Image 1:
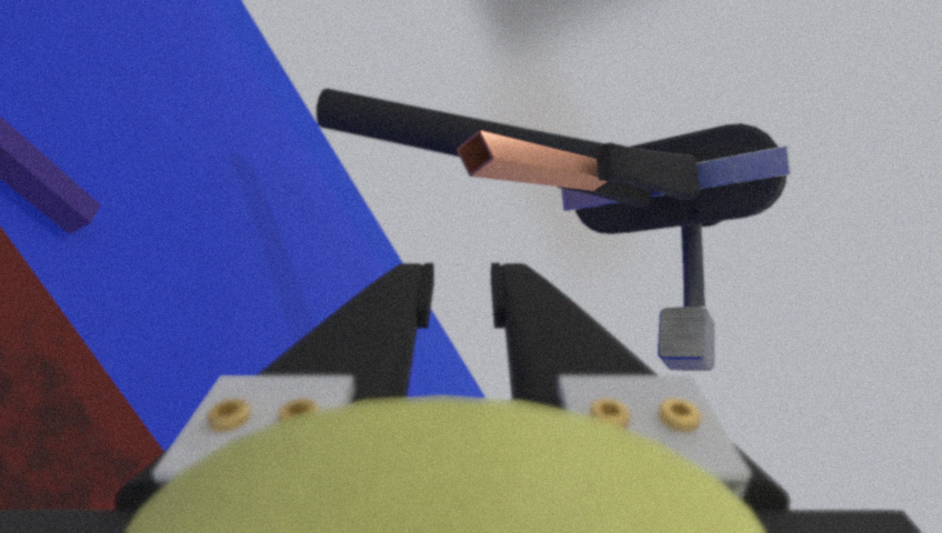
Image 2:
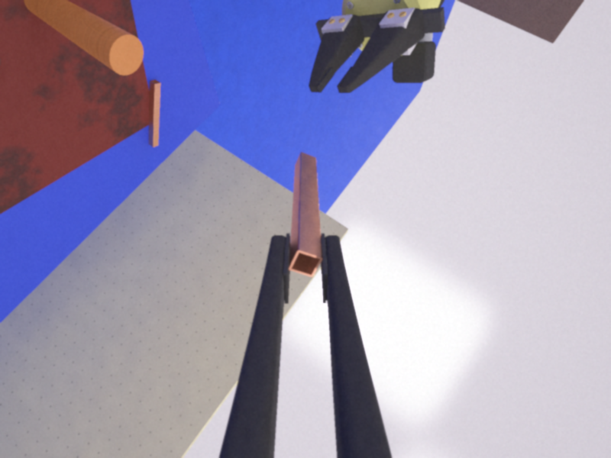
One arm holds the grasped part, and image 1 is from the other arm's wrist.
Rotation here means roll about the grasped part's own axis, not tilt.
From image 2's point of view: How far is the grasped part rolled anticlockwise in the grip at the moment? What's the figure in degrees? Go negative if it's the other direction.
-22
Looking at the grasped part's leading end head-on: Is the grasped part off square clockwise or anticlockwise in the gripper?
anticlockwise
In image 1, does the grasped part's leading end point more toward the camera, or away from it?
toward
